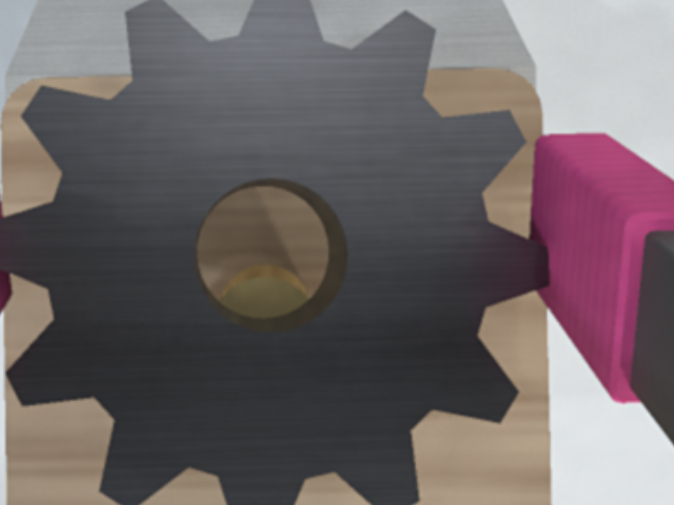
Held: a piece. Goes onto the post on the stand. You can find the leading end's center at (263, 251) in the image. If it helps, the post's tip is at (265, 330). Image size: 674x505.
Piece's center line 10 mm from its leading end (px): (267, 253)
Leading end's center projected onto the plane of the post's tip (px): (263, 250)
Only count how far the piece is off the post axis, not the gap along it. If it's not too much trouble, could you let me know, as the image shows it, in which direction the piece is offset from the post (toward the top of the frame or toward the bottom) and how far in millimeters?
Toward the top of the frame, 10.3 mm
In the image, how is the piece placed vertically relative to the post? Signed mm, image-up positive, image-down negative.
+10.3 mm
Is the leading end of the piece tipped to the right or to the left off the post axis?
Left
